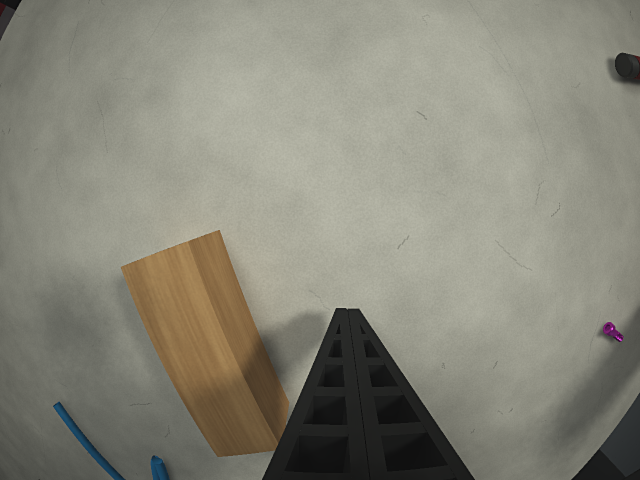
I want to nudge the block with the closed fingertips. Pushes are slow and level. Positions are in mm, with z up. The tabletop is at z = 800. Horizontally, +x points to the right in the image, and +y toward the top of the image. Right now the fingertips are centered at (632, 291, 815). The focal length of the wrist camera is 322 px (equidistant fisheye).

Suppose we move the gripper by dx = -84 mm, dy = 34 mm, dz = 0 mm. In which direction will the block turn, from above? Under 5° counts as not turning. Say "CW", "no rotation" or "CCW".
CCW
